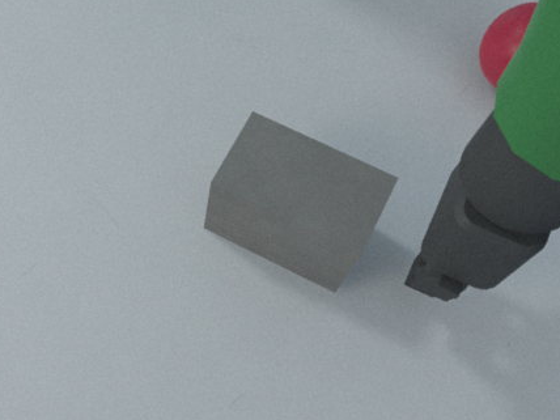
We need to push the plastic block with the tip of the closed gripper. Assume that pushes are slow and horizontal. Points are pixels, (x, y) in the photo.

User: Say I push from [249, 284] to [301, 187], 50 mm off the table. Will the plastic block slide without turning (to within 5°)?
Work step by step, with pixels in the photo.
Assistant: In the photo, it goes mostly up.
The center of mass is at [294, 204]. Projected to the push's height, it's at [299, 194].
The push's line passes through the center of mass.
Pushing up, through the center of mass, slides it with almost no turn.
Answer: Yes.
